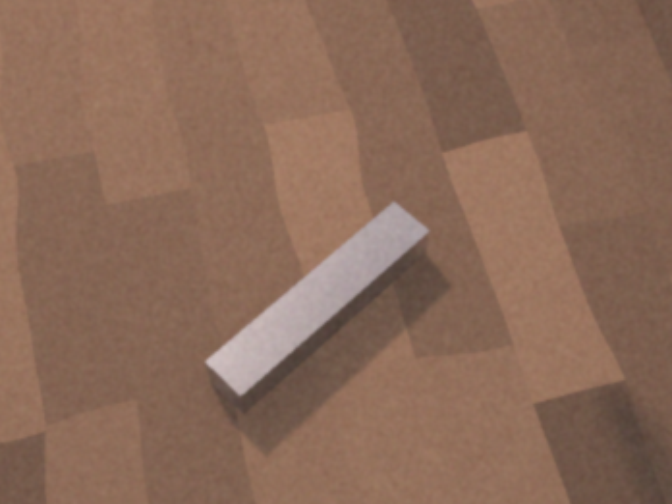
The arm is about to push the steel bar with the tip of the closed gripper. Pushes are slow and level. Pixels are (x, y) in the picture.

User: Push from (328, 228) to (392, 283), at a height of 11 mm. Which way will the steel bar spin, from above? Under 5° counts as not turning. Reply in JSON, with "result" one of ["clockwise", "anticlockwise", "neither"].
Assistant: {"result": "clockwise"}
